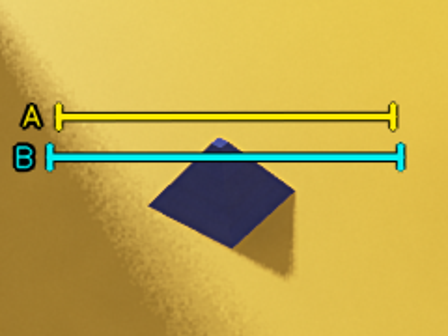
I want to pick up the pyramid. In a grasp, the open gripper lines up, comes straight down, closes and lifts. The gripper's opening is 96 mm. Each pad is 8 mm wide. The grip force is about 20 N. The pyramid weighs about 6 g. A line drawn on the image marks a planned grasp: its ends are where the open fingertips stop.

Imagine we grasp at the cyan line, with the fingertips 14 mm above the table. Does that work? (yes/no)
no
